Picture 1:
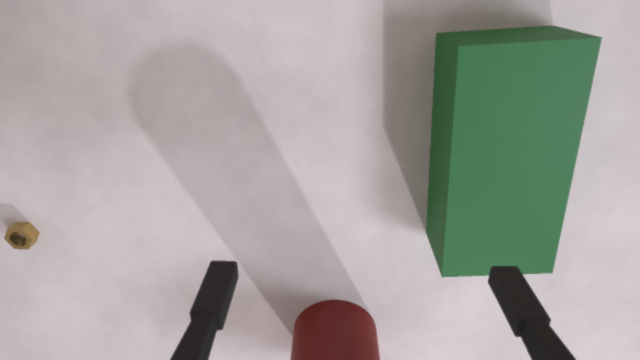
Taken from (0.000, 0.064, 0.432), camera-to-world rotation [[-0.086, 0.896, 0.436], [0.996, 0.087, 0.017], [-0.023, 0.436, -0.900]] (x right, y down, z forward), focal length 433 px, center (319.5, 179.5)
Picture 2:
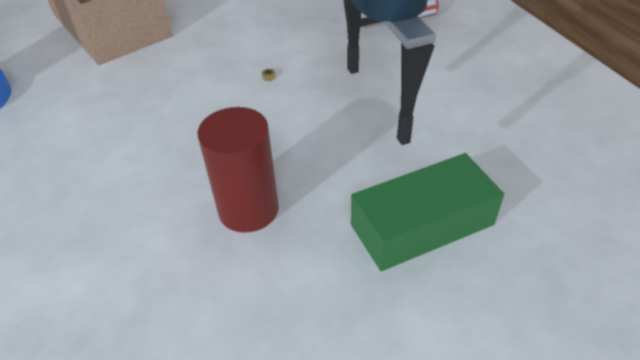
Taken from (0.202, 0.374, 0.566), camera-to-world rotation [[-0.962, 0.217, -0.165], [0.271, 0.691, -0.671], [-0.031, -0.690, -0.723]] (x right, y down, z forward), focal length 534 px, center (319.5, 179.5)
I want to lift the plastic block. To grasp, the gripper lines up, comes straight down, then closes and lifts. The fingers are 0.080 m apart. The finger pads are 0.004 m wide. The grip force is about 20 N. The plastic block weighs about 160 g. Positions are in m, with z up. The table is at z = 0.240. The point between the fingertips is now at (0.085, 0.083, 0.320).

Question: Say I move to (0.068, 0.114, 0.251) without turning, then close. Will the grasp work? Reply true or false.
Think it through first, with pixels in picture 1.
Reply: Open fingertips: (336, 150) and (516, 152)
Their height above the table: 0.011 m
Way in: a finger hits the plastic block at (540, 182).
Answer: false
